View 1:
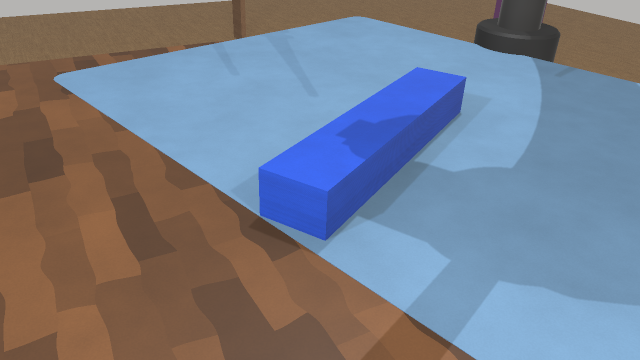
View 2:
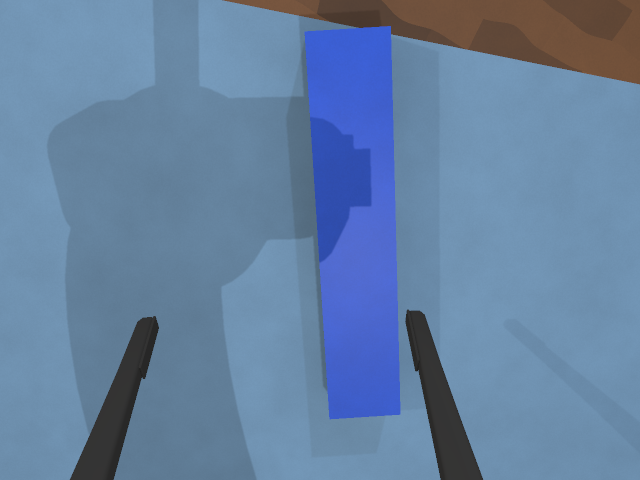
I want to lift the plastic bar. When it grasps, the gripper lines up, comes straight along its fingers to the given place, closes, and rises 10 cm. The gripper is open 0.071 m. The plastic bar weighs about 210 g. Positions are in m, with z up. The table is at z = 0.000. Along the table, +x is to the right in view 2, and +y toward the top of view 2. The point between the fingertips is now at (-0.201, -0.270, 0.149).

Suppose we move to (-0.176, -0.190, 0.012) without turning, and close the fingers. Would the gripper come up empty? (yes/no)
no

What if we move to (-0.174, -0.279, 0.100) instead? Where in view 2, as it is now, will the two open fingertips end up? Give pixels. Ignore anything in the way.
(265, 290) and (451, 286)

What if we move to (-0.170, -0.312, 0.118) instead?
(277, 392) and (471, 387)

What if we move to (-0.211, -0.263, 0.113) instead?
(157, 260) and (360, 255)

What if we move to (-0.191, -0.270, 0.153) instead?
(190, 326) and (444, 320)
